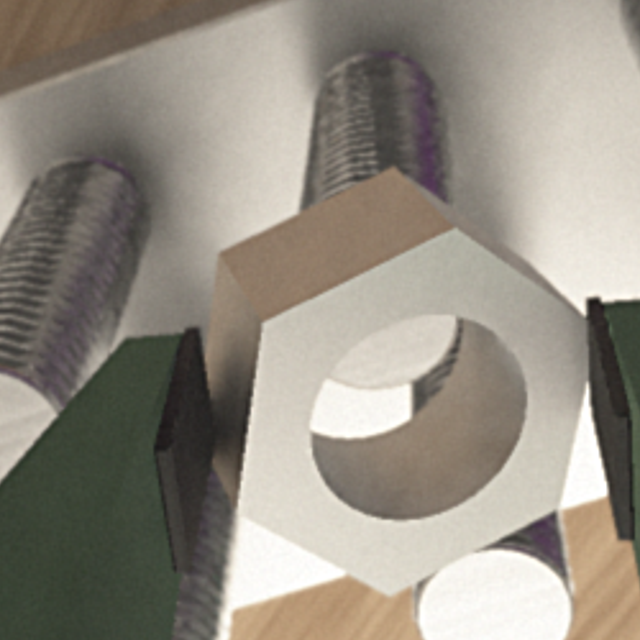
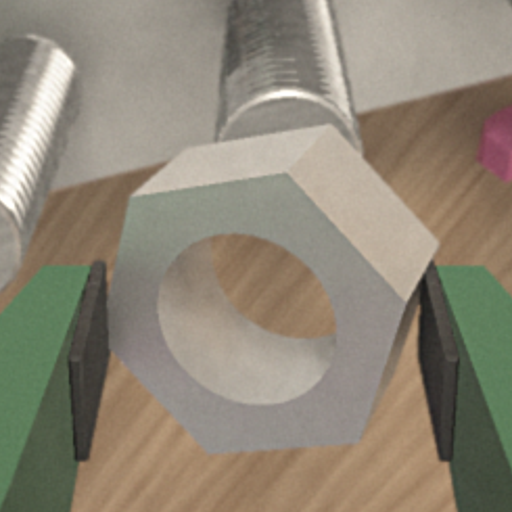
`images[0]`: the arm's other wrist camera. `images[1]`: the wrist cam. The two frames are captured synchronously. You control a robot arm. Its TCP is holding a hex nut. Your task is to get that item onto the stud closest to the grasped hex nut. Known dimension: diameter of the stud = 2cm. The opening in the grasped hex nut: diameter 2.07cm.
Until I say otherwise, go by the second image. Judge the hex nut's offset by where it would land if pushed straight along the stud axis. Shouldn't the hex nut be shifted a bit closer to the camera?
Yes
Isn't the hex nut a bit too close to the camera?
No
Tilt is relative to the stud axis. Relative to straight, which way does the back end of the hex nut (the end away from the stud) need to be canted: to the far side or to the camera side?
Far side
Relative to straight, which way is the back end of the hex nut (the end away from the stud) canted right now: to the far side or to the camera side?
Camera side
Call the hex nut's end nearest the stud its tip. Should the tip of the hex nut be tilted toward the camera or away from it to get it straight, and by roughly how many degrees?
Toward the camera, 2°
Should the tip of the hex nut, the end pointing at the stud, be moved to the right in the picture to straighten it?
No
